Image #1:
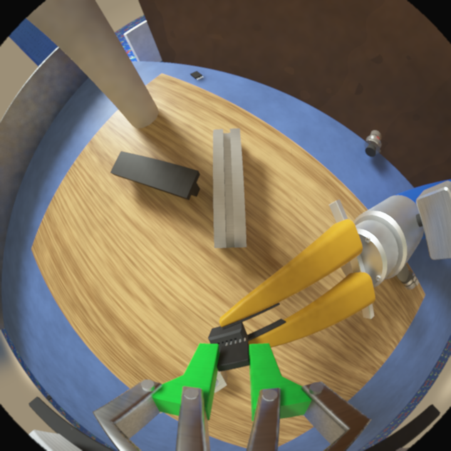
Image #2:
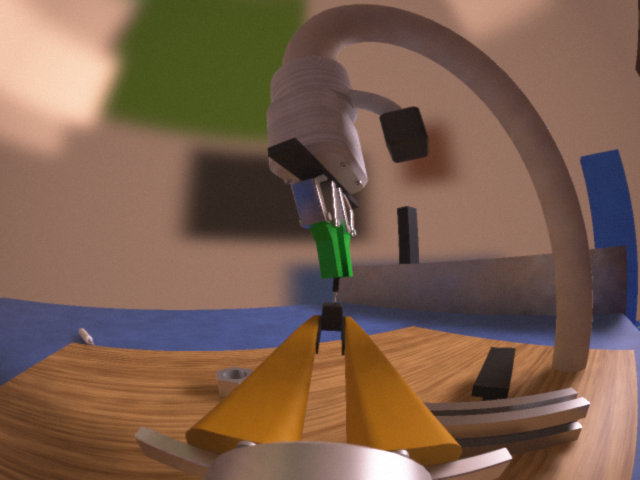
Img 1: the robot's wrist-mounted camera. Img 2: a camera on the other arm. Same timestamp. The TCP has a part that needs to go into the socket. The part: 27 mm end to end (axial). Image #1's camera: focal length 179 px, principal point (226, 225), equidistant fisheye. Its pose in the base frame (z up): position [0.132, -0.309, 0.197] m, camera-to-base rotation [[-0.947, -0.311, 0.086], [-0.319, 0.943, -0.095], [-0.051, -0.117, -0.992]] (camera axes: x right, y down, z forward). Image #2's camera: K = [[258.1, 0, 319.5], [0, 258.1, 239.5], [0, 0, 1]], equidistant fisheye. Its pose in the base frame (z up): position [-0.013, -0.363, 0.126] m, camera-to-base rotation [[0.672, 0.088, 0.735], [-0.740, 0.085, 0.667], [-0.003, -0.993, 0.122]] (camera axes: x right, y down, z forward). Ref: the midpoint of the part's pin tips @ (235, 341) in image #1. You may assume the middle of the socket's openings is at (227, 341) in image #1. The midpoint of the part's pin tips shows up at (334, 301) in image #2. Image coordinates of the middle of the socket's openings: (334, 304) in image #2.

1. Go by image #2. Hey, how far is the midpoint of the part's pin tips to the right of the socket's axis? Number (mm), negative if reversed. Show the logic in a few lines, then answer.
Leading end at (334, 301), socket at (334, 304)
Gap along the axis ≈ 2.2 mm
Pushed straight in, it lands at (334, 305)
Its miss has a component of 0.4 px left
Scale that way ≈ 1.55 px/mm
Offset = 0.4 / 1.55 = 0.3 mm
So: -0.3
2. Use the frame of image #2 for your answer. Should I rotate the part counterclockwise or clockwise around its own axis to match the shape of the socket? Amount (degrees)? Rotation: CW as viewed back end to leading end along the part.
2 degrees counterclockwise
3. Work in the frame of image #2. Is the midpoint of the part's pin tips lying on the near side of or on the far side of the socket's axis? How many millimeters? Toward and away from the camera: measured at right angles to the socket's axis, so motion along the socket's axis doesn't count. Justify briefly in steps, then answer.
Image #2: leading end at (334, 301), socket at (334, 304)
Image #1: leading end at (235, 341), socket at (227, 341)
Let g be the gap along the axis, d the offset away from image #2's camera, and s the offset to the right in image #2
s ≈ -0.2 mm
In image #2 it looks 1.6 mm out along the axis: 0.99 g + 0.11 d = 1.6
In image #1 it looks 4.8 mm across the axis (right is positive): -0.88 d - 0.47 s = 4.8
Solving: g = 2.2 mm, d = -5.3 mm
So: 5.3 mm to the near side
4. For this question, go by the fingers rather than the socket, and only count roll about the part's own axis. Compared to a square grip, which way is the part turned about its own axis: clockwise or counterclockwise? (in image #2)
Counterclockwise
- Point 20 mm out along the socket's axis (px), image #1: (223, 360)
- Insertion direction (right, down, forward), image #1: [0.08, 0.16, 0.98]
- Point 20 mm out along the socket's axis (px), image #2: (336, 273)
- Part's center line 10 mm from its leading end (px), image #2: (336, 286)
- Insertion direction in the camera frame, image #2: [-0.05, 0.99, -0.13]
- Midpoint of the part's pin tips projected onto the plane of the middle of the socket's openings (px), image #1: (236, 339)
